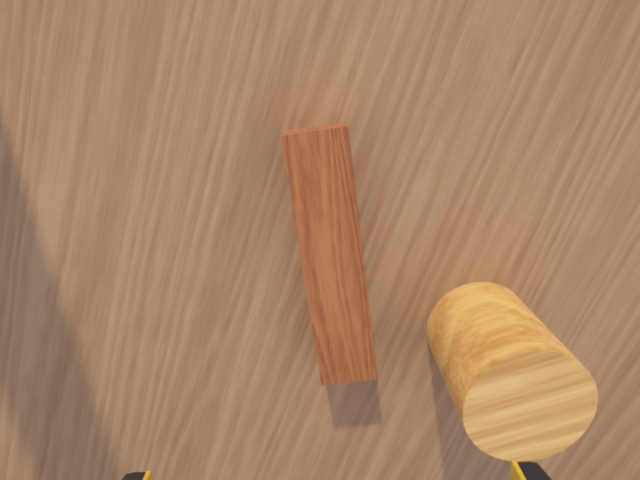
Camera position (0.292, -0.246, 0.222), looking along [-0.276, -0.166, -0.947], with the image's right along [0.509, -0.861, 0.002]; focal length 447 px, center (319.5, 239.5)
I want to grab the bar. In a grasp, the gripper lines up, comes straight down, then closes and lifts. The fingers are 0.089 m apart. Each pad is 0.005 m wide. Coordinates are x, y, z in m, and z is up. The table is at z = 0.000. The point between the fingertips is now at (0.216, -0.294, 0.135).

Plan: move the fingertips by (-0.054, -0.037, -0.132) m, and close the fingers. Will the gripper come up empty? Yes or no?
Yes

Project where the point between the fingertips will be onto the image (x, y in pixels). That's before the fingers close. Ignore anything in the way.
(331, 374)

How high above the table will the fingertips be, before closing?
0.003 m

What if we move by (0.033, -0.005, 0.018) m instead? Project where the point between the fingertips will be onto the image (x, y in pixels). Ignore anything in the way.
(446, 447)

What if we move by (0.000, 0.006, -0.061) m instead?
(312, 333)
